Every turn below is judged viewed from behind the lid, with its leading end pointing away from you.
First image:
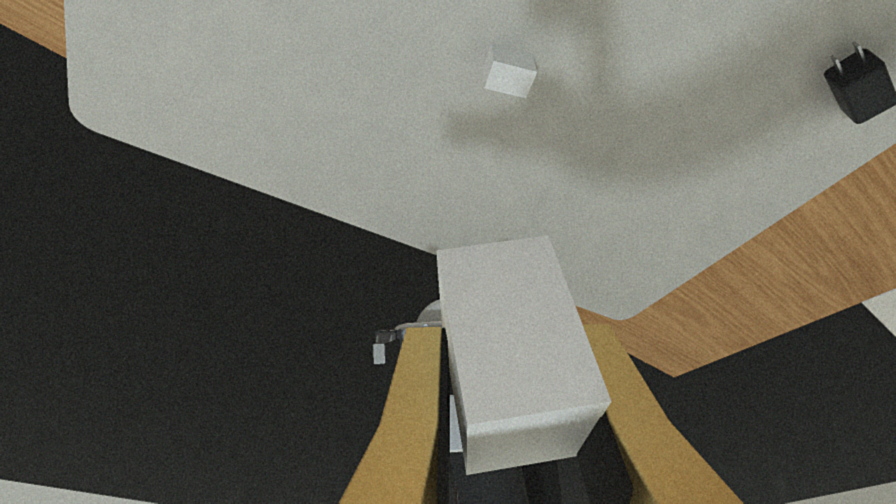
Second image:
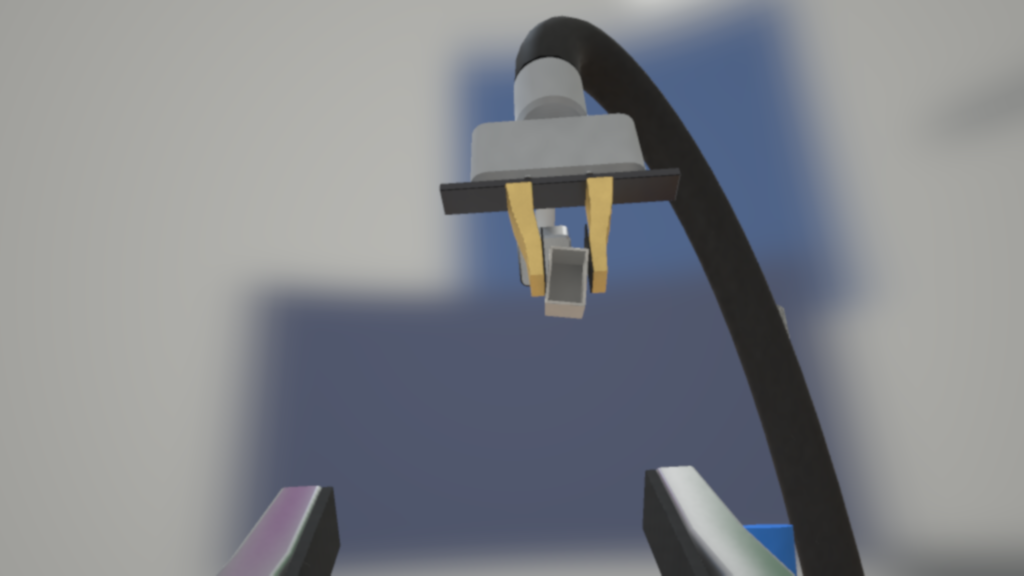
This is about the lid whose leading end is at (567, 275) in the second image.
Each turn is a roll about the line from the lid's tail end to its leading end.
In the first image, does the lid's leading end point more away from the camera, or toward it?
away
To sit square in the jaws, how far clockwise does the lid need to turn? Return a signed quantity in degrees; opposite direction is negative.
+8.5
